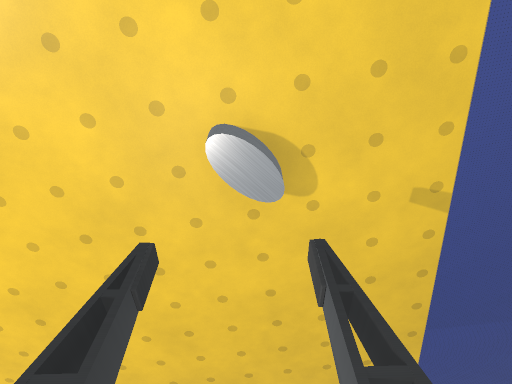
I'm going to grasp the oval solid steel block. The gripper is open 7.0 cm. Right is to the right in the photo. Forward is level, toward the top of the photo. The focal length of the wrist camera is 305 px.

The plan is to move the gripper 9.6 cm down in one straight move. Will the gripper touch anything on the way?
No.
